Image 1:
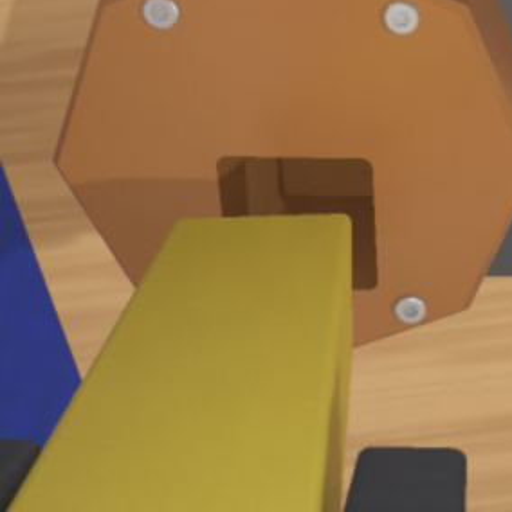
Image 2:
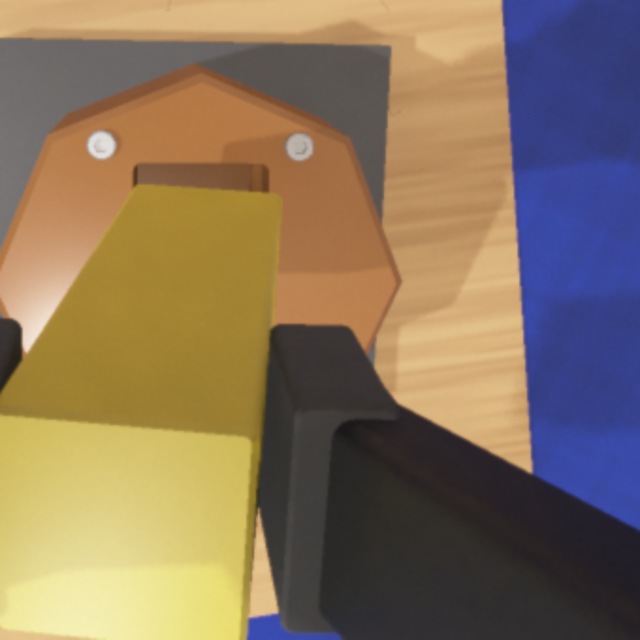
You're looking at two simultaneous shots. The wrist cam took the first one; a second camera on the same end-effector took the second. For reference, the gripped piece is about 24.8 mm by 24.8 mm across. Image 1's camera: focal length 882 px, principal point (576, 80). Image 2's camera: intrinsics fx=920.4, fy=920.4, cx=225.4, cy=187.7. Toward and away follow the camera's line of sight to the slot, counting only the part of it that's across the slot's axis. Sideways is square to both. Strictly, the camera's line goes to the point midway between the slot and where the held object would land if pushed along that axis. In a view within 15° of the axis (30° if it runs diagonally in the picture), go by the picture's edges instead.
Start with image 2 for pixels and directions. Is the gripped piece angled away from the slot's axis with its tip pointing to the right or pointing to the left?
Right

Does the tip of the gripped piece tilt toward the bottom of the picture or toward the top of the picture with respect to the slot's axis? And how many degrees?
5.6 deg up

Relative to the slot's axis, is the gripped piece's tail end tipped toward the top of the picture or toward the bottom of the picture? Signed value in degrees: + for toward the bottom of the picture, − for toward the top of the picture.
5.6

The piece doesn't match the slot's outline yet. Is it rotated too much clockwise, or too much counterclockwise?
It's rotated too much clockwise.
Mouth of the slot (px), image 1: (299, 225)
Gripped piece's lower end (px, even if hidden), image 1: (266, 291)
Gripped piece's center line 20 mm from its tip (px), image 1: (246, 364)
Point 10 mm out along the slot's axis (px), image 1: (283, 256)
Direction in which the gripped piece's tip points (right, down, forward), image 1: [-0.20, -0.24, 0.95]
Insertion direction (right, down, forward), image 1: [-0.04, -0.34, 0.94]
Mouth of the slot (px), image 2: (200, 229)
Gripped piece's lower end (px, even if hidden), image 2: (205, 257)
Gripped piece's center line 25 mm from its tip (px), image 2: (186, 319)
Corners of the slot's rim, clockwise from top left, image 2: (132, 162), (269, 163), (265, 294), (132, 294)
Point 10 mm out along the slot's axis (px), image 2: (203, 242)
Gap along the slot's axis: 2.02 cm
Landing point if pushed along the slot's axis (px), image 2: (199, 230)
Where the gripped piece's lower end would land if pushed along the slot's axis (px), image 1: (300, 224)
